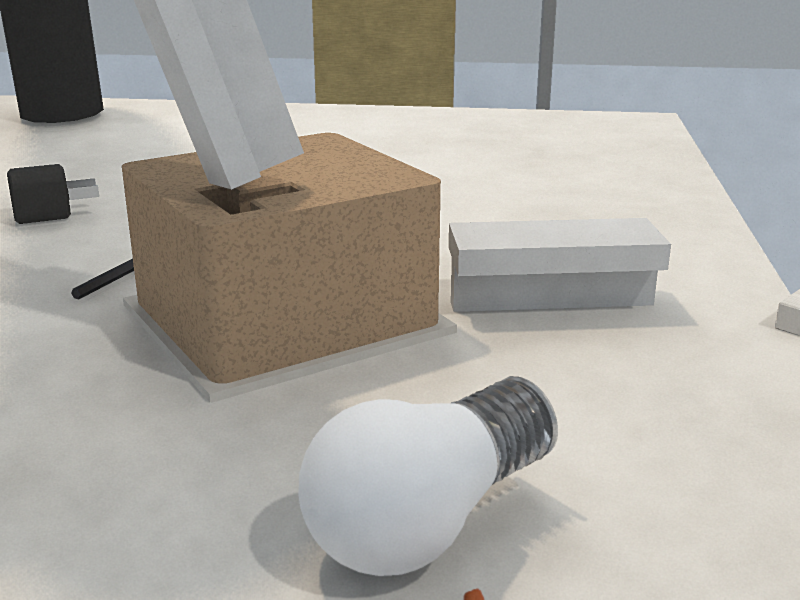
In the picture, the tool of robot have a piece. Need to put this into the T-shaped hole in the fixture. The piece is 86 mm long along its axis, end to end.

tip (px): (260, 169)
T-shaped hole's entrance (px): (256, 193)
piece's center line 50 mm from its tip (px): (207, 33)
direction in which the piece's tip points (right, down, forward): [0.32, 0.89, 0.32]
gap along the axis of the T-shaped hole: 8.4 mm
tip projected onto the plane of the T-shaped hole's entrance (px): (261, 191)
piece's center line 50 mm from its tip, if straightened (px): (251, 26)
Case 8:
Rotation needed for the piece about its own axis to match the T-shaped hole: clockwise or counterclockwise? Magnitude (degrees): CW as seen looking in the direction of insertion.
counterclockwise, 6°
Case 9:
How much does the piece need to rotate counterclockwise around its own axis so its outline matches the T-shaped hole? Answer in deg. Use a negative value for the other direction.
6
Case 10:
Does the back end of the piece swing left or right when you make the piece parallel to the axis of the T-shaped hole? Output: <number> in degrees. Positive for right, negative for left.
18
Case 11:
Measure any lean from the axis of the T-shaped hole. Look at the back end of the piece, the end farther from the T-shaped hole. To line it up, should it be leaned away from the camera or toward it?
Toward it
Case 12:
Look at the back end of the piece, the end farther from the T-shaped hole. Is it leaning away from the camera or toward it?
Away
